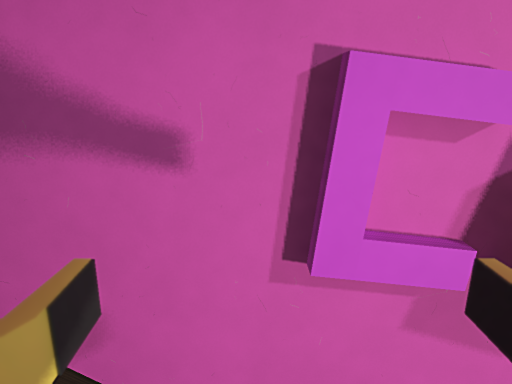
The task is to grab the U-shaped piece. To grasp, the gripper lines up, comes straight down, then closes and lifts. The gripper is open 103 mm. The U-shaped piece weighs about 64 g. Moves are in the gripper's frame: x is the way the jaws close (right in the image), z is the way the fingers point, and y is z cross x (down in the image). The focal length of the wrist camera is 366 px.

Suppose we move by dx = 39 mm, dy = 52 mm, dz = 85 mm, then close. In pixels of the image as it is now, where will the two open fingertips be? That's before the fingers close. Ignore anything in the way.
[244, 291] and [433, 290]

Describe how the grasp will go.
A finger hits the U-shaped piece on the way in.

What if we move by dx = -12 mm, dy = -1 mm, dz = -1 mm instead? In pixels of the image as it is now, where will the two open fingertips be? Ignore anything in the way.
[50, 284] and [426, 283]

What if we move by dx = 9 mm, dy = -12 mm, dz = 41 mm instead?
[161, 200] and [434, 201]

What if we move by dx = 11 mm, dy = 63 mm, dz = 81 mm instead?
[192, 313] and [383, 313]
